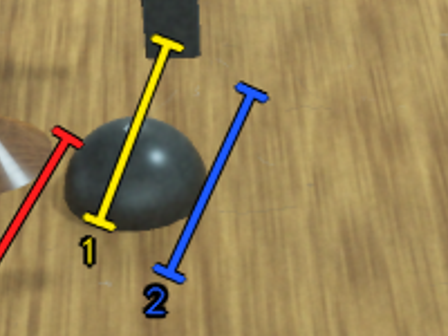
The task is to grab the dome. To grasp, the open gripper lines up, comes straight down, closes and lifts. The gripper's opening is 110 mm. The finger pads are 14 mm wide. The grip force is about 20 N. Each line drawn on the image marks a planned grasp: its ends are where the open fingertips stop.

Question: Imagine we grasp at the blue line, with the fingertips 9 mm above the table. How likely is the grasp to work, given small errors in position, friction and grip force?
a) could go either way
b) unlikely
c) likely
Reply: b
